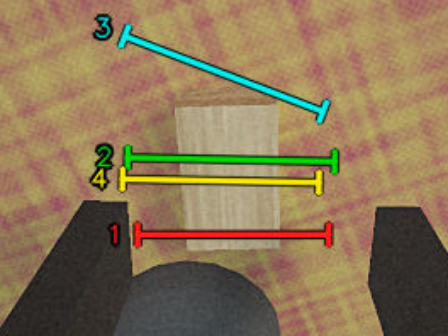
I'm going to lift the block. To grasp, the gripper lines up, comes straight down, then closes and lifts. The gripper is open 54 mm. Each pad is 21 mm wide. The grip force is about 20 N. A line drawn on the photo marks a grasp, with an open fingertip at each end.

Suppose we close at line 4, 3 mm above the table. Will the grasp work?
Yes.
